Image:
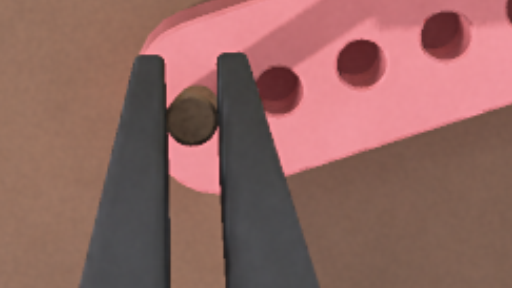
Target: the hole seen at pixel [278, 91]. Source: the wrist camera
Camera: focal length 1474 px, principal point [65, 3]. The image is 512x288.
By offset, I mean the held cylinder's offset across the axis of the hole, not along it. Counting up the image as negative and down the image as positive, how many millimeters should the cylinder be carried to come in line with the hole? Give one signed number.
-2 mm
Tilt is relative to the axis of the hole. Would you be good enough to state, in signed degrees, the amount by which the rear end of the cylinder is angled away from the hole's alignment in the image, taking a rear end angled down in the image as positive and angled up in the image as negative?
-10.2°
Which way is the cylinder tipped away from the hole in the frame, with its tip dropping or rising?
dropping
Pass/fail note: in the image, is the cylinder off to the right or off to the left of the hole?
Off to the left
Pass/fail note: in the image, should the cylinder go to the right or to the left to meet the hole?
To the right
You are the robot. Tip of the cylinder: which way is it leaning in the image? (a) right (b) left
a
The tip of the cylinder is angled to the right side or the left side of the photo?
It is angled to the right side.
